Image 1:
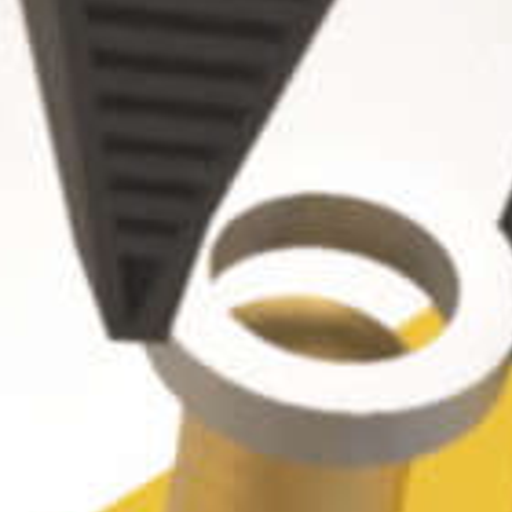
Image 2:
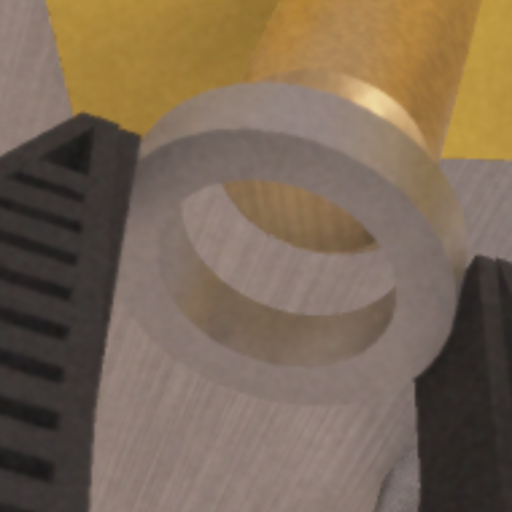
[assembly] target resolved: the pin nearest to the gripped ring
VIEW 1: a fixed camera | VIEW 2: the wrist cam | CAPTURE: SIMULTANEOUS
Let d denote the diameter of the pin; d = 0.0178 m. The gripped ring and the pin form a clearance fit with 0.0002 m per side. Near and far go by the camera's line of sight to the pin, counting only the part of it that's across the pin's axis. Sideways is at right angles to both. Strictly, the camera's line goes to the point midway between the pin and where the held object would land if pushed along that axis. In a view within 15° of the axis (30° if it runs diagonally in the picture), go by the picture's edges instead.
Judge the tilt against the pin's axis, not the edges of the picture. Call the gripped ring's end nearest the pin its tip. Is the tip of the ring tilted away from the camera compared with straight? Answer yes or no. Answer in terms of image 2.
no

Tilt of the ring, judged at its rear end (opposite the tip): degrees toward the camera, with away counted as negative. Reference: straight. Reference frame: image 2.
-2°

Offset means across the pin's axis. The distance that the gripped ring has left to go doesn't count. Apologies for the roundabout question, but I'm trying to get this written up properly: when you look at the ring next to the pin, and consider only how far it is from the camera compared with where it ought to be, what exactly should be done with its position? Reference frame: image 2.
Move it closer to the camera

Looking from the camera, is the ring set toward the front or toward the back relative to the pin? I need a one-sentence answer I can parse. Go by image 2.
It is set toward the back.
